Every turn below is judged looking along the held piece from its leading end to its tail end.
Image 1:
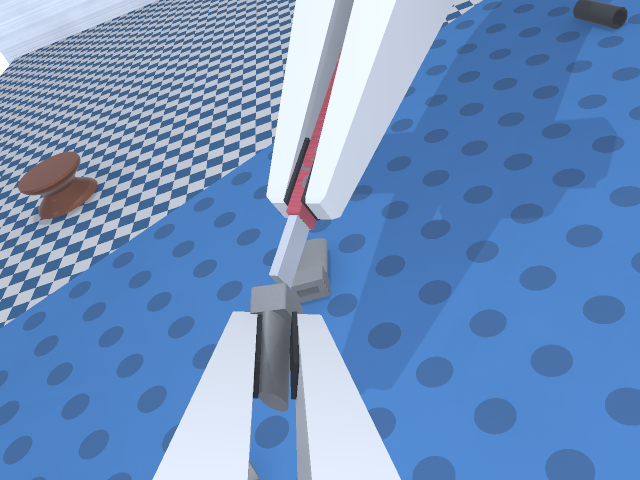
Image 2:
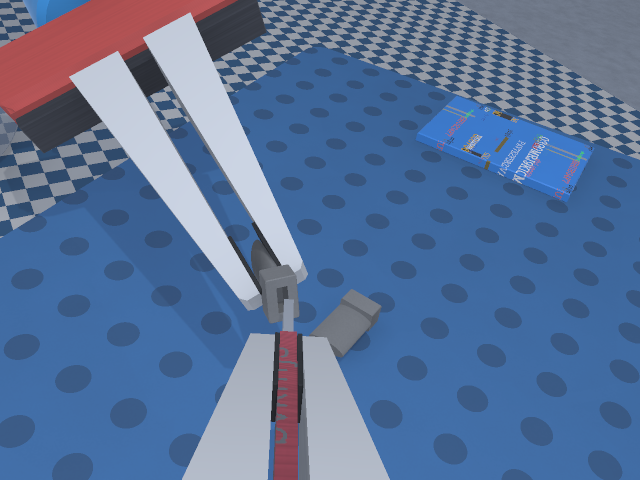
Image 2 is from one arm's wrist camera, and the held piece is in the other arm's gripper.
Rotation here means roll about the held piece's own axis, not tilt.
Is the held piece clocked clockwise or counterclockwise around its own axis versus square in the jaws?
clockwise
